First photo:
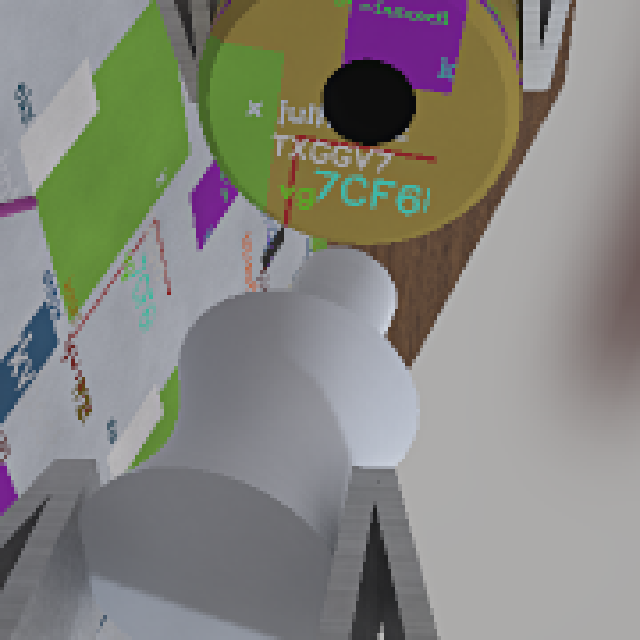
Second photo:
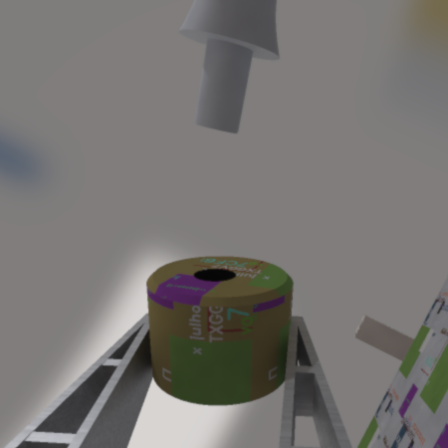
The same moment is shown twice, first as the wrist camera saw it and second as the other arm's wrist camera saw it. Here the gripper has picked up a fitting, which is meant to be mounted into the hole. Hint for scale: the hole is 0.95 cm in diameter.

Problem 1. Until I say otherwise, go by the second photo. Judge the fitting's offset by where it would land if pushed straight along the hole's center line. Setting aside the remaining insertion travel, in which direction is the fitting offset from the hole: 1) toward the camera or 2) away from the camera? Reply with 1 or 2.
2

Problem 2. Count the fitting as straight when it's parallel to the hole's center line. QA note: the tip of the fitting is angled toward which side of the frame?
Left

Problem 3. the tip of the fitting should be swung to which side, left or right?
right

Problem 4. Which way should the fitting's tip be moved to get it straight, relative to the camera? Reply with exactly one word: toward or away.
toward
